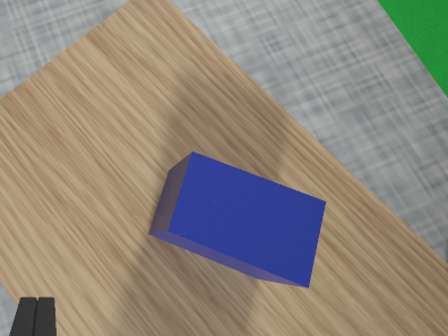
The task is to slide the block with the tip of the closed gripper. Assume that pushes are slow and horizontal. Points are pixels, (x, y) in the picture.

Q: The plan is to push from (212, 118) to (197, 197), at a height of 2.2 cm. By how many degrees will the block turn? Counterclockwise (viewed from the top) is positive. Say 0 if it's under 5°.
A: 37
